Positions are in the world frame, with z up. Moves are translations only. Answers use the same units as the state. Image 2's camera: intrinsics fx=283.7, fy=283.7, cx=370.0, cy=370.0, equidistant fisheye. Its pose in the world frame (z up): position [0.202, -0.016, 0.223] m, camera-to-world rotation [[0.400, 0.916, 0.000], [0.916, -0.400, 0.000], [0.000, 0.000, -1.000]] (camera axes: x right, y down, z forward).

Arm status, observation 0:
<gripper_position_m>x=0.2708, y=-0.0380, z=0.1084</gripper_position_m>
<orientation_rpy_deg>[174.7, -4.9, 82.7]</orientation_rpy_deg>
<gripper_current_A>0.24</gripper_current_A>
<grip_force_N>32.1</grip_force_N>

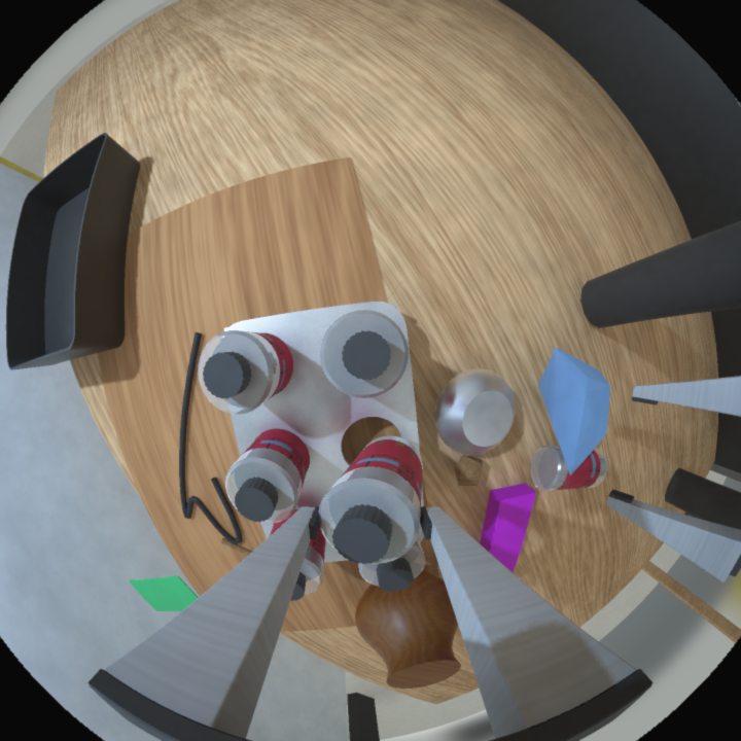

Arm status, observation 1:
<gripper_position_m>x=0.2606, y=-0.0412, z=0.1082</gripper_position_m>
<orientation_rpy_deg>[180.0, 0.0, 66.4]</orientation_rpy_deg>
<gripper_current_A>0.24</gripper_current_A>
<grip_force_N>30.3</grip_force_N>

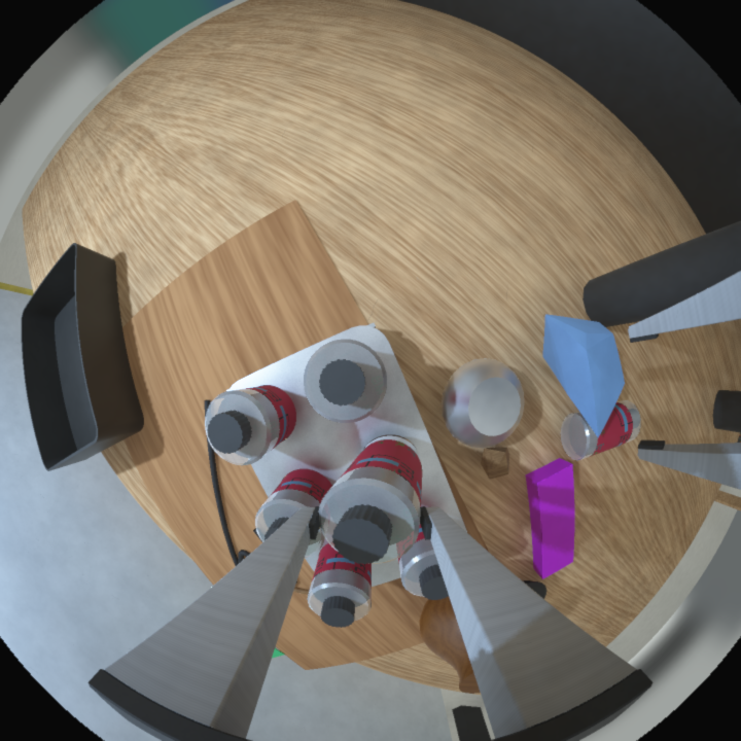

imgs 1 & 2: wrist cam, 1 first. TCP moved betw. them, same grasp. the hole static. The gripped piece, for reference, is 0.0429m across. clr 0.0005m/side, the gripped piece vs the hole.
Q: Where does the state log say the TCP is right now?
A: x=0.2606, y=-0.0412, z=0.1082
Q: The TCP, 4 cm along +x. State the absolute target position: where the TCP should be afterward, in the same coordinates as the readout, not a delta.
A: x=0.3006, y=-0.0412, z=0.1082
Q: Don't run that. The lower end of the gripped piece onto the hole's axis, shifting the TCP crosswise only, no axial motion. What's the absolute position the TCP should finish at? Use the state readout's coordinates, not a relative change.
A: x=0.2628, y=-0.0421, z=0.1082
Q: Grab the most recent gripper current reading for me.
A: 0.24 A
